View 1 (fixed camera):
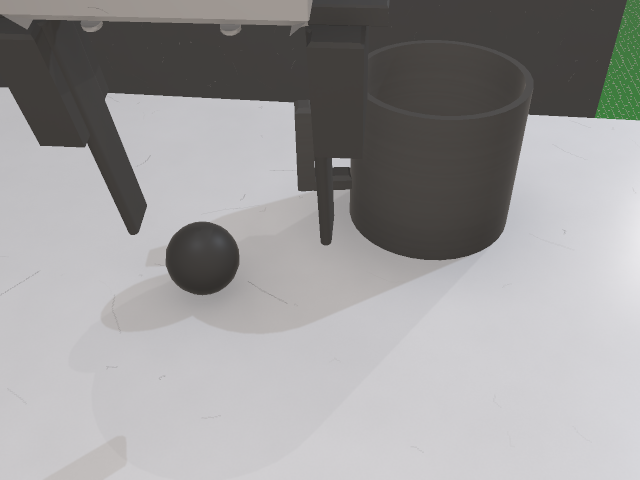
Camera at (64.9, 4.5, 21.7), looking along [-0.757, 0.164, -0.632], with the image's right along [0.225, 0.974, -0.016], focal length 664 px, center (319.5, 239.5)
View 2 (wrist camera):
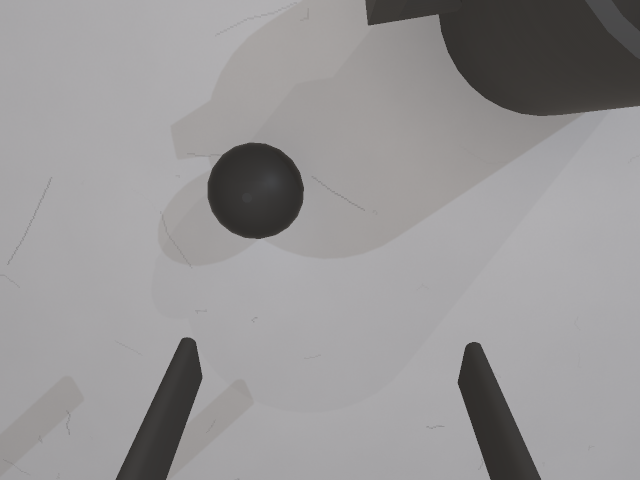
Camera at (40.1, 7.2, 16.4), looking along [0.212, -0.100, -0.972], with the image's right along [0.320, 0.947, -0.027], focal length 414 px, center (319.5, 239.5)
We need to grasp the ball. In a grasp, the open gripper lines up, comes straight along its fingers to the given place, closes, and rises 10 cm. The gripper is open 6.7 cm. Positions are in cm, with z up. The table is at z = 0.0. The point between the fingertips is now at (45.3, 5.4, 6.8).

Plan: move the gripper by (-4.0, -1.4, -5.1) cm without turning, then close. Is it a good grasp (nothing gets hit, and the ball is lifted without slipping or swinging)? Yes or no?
Yes
